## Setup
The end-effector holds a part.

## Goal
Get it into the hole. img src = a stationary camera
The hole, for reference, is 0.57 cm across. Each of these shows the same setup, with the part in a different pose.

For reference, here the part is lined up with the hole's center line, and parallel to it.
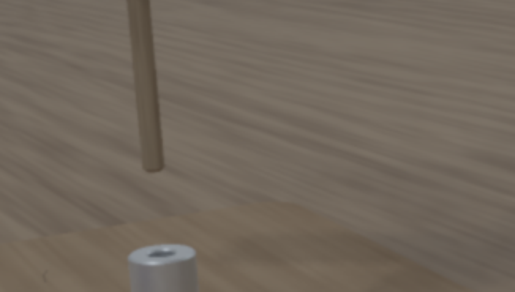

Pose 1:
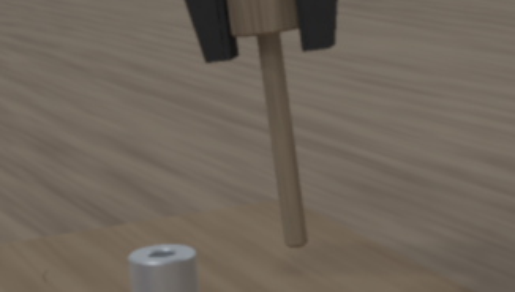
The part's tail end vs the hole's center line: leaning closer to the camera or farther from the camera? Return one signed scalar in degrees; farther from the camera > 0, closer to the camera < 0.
3
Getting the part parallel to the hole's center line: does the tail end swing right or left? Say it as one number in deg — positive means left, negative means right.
-3
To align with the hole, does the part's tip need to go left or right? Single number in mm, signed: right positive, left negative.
-26.2
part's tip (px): [296, 246]

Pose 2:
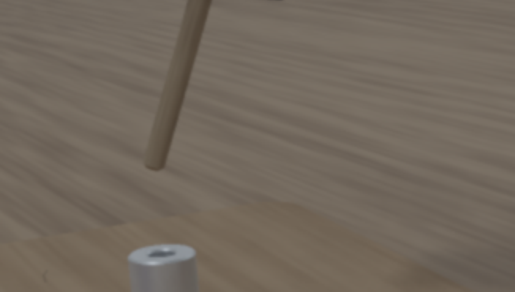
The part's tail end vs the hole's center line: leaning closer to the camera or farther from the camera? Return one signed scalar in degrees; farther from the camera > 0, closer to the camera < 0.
-6
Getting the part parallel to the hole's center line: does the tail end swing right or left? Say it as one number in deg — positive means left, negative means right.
20
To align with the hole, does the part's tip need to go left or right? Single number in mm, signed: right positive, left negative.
0.2
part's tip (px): [152, 168]

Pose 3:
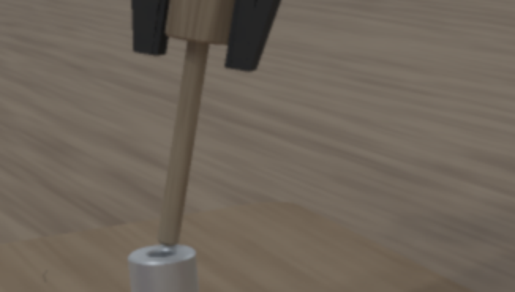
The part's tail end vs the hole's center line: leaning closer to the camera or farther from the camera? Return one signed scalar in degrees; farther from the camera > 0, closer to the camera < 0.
2
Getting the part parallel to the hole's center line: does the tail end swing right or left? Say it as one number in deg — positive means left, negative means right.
14
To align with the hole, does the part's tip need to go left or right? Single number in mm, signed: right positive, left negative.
-1.3
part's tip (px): [167, 244]

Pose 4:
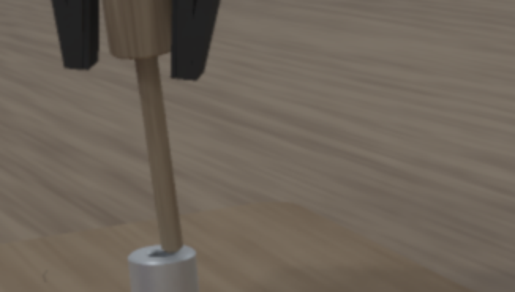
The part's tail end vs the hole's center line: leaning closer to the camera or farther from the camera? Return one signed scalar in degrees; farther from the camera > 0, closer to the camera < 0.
-8
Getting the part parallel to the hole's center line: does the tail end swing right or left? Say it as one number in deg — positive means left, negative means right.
-2
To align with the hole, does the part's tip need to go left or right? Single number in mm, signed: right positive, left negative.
-2.2
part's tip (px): [172, 250]

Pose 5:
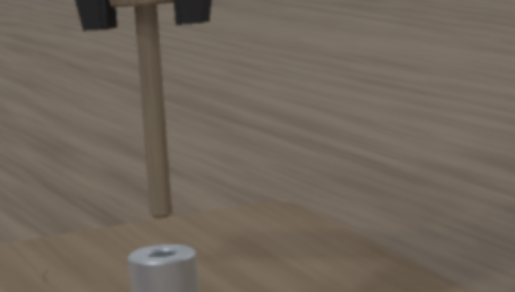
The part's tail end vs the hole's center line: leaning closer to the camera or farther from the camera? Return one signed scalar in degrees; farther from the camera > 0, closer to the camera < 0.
5
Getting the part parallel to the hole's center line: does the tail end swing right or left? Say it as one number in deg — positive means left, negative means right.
1
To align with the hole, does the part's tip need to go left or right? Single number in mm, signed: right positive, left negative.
-0.6
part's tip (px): [161, 217]

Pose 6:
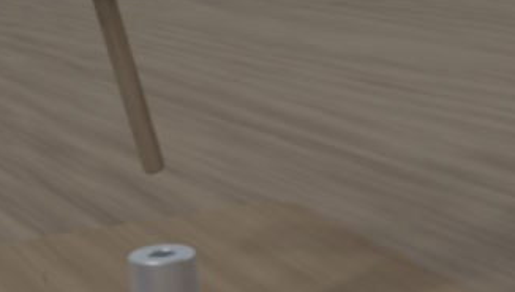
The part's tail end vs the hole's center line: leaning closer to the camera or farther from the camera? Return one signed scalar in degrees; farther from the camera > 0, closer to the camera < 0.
-3
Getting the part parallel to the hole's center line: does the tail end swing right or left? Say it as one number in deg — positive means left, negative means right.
-11
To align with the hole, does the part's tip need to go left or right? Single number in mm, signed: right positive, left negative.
-0.3
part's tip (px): [155, 171]

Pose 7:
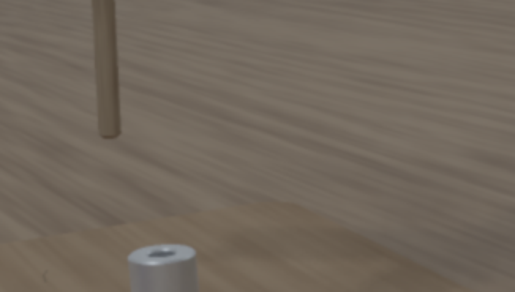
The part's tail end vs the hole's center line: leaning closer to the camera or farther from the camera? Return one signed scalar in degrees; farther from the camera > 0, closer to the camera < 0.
-1
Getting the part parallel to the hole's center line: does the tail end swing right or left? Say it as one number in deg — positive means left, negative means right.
3
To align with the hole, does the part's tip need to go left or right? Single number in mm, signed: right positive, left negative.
7.9
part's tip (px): [110, 137]
